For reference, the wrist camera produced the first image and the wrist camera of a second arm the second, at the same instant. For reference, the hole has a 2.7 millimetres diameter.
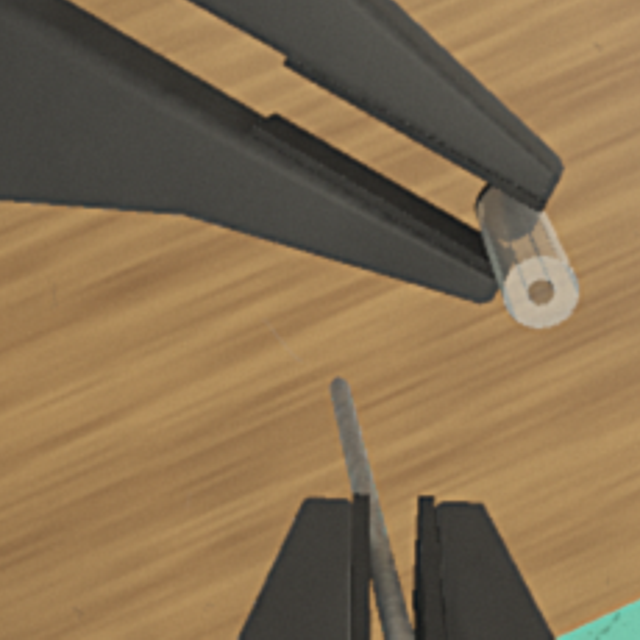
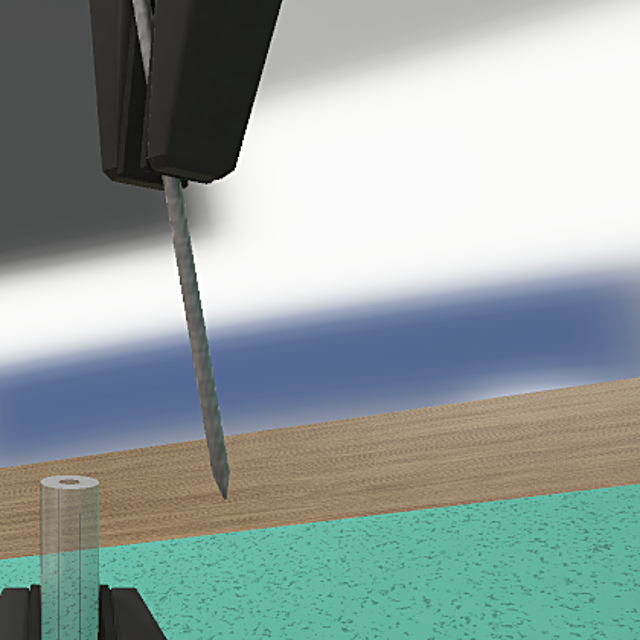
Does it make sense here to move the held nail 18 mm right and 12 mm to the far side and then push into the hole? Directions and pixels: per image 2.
Not yet. That move goes the wrong way. Tilt the held nail's rear end 8.9° right, pivoting on its tip. Move the held nail 18 mm left and 12 mm to the far side. Then guide it straight in.
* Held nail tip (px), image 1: [336, 377]
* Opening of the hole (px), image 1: [541, 292]
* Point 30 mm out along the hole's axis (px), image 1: [609, 462]
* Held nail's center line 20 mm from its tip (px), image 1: [357, 462]
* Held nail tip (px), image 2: [225, 499]
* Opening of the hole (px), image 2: [69, 481]
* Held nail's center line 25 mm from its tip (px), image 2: [186, 266]
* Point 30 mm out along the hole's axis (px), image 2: [68, 243]
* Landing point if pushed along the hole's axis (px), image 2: [225, 513]
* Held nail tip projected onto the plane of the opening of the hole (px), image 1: [336, 370]
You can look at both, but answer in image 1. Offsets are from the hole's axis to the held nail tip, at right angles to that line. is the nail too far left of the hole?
yes
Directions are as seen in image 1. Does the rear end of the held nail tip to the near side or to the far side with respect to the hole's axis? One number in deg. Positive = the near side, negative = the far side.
7.4
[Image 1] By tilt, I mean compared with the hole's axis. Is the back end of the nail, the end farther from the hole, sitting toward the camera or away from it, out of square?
Toward the camera
